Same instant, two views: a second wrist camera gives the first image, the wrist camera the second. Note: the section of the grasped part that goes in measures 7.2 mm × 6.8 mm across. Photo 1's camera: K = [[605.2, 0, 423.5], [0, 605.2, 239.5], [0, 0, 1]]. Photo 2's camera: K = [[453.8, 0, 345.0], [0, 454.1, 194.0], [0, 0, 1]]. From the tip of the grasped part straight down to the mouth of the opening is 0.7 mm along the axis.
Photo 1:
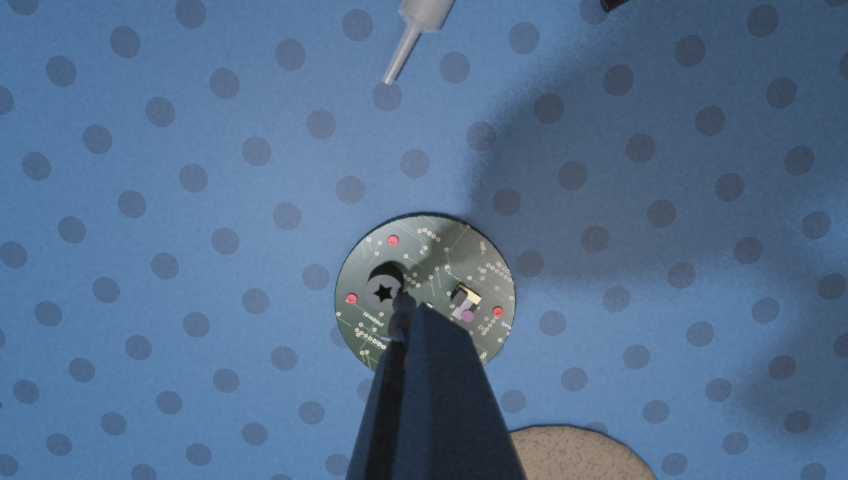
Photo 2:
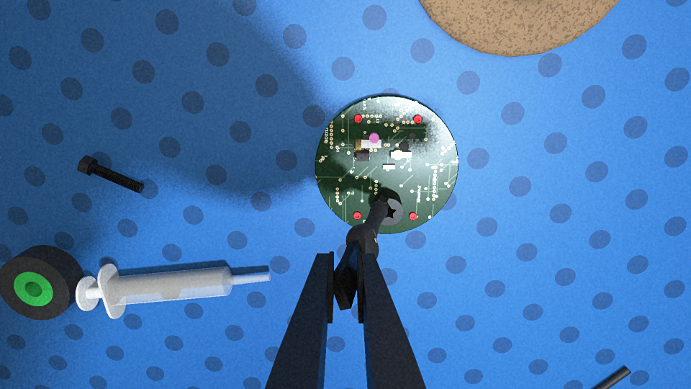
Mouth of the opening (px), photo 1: (383, 293)
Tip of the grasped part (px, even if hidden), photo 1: (401, 298)
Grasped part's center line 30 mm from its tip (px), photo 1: (407, 313)
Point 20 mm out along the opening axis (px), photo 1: (379, 311)
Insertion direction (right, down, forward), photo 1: [0.01, -0.24, 0.97]
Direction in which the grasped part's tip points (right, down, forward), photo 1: [-0.11, -0.08, 0.99]
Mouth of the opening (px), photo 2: (388, 212)
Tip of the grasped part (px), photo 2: (383, 200)
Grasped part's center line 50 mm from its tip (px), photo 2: (364, 240)
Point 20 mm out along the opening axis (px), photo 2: (390, 227)
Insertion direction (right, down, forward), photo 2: [0.03, -0.32, 0.95]
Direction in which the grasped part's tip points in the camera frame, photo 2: [0.23, -0.31, 0.92]
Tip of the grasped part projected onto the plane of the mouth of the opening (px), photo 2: (383, 199)
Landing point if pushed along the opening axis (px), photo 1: (401, 297)
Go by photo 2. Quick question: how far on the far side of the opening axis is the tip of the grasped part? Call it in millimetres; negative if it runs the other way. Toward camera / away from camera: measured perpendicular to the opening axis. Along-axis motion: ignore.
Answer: -7.1
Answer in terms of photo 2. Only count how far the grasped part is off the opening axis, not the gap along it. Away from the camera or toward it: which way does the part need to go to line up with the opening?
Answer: away
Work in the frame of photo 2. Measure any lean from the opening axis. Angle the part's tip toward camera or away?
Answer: toward
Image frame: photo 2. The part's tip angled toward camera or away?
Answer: away
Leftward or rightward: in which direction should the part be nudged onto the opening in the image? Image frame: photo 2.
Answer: Rightward
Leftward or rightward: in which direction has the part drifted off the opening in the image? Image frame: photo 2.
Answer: Leftward
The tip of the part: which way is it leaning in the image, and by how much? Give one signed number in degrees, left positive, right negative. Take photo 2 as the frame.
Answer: -11°
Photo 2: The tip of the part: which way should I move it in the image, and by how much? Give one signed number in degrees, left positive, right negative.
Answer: 11°
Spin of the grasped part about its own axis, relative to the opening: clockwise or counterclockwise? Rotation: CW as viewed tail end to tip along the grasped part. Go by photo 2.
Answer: Counterclockwise
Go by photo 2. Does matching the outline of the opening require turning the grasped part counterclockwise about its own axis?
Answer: No
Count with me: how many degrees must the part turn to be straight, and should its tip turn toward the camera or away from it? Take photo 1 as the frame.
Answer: 10 degrees, toward the camera.
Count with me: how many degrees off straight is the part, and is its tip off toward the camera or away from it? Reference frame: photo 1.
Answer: 10 degrees, away from the camera.
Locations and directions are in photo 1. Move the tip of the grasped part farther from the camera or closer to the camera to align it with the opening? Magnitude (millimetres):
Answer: Closer, 0.4 mm
